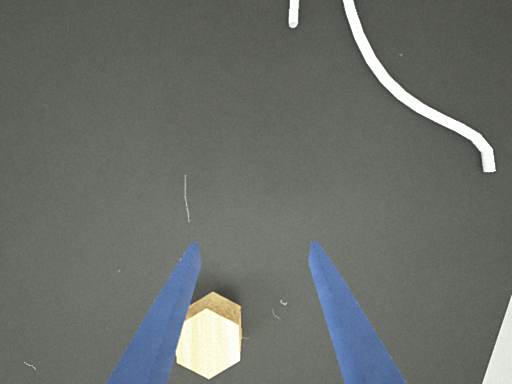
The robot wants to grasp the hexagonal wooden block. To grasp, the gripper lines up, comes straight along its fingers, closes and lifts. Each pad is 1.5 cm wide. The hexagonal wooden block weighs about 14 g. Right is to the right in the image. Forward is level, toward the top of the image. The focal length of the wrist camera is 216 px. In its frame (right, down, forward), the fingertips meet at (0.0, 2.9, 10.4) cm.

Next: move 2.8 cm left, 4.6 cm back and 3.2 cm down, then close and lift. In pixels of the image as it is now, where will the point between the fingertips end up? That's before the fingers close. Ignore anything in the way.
(210, 307)

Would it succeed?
Yes

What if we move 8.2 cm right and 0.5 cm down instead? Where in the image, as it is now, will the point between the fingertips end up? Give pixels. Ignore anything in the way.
(416, 248)

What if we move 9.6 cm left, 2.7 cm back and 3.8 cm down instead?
(108, 274)

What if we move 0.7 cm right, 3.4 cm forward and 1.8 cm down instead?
(267, 182)
